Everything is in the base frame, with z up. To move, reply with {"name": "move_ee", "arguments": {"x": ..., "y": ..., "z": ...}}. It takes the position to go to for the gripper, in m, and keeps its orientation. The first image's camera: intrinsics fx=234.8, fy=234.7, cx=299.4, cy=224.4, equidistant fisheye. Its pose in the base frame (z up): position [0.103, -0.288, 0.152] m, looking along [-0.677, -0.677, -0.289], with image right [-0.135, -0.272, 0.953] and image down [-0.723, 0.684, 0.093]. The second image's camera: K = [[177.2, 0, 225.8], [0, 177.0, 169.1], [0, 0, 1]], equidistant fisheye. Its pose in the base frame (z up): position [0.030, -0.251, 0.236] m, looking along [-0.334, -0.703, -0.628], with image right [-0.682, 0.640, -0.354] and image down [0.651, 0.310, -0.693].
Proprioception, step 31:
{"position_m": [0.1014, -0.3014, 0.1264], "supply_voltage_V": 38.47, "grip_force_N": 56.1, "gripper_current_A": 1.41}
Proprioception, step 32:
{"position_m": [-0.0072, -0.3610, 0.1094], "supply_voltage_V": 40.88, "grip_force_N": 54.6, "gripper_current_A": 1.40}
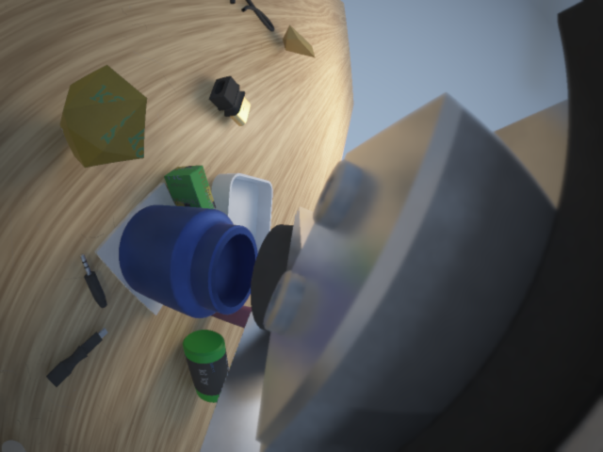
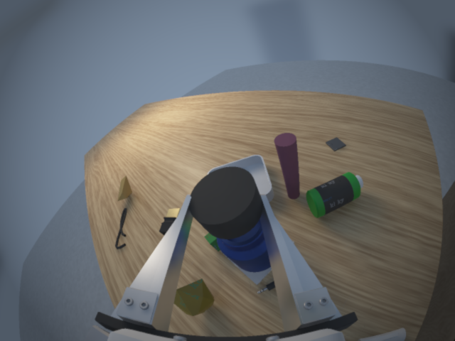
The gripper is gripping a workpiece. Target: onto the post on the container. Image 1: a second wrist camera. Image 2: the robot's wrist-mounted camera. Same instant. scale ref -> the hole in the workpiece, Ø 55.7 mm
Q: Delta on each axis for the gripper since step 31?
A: [-0.1086, -0.0596, -0.0170]
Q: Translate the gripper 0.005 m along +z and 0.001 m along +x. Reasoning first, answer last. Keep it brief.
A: Now at [-0.0072, -0.3610, 0.1094]
Move by [0.0010, 0.0000, 0.0050]
x: -0.0072 + 0.0010 = -0.0062
y: -0.3610 + 0.0000 = -0.3610
z: 0.1094 + 0.0050 = 0.1144
Answer: {"name": "move_ee", "arguments": {"x": -0.0062, "y": -0.3610, "z": 0.1144}}
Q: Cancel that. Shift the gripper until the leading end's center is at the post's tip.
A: {"name": "move_ee", "arguments": {"x": -0.0075, "y": -0.3607, "z": 0.0846}}
